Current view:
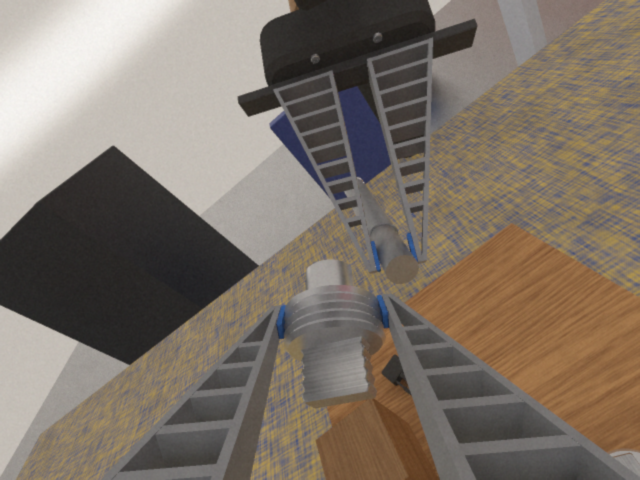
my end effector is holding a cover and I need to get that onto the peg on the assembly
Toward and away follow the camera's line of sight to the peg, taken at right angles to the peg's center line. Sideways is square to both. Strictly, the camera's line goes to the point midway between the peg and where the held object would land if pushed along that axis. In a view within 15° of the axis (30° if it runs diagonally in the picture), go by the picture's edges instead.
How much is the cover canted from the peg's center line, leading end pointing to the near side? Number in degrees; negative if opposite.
22
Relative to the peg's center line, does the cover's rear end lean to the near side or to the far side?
Far side
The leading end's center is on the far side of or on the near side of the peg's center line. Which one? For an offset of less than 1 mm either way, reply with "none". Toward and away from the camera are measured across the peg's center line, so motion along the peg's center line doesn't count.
Near side
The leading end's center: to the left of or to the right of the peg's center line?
Left
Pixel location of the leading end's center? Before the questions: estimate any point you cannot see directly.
(328, 273)
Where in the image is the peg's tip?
(402, 269)
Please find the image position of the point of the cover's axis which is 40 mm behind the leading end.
(337, 373)
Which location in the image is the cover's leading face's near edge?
(319, 260)
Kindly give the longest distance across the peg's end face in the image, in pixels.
34 px
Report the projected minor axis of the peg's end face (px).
28 px
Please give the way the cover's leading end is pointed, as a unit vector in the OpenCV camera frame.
[-0.06, -0.75, 0.65]
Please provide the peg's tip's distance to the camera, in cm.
14.7 cm
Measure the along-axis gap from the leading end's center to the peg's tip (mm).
7.5 mm
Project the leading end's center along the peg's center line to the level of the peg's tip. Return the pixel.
(327, 264)
